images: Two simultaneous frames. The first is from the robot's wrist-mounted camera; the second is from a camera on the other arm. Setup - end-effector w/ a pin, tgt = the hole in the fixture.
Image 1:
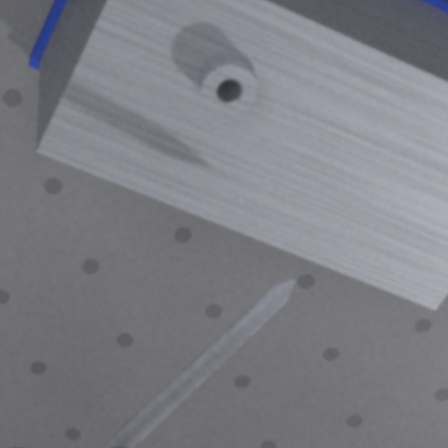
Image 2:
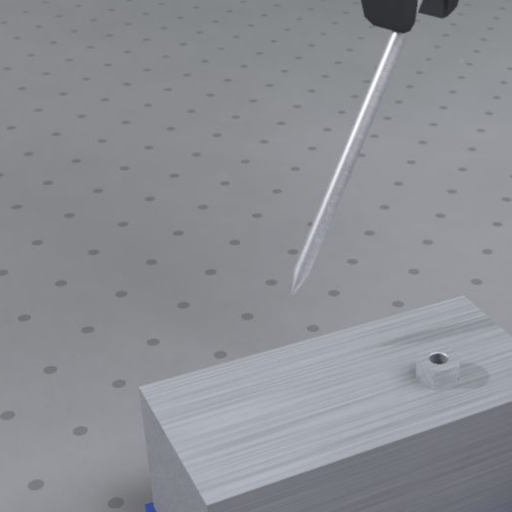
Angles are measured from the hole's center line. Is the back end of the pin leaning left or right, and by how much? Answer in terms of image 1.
Left, 32.7°
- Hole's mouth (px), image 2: (438, 358)
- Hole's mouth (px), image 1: (229, 91)

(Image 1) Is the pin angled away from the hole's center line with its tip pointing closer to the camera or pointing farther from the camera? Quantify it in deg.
Farther, 11.5°

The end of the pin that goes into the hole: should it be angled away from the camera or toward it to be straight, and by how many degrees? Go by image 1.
Toward the camera, 11.5°

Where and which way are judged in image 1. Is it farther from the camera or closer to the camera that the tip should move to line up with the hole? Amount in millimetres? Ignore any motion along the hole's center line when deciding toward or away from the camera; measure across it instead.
Closer, 27.1 mm

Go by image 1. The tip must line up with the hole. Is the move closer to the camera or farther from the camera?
Closer
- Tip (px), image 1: (294, 280)
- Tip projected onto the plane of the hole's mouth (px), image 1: (287, 249)
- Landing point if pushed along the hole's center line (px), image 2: (292, 333)
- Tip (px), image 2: (292, 294)

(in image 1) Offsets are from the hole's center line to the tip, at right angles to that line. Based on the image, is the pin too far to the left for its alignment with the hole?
No

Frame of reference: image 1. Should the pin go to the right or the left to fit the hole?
It should go to the left.
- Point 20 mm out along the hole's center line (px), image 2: (446, 261)
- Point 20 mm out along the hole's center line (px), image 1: (241, 164)
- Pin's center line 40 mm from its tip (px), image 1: (147, 418)
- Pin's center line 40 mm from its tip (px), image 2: (378, 85)

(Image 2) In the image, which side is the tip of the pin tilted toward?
Left
